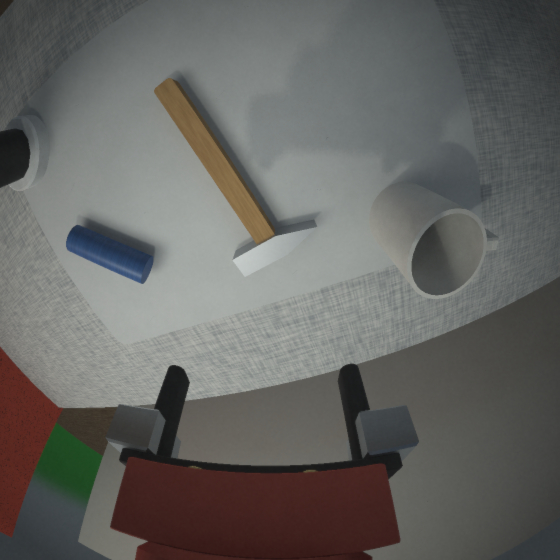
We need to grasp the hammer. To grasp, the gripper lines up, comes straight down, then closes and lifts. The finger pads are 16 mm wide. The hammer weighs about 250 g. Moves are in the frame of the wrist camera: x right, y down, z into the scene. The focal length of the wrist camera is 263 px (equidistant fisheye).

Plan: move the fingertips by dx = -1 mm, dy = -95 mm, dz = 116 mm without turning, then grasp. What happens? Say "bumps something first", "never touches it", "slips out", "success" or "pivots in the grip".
bumps something first
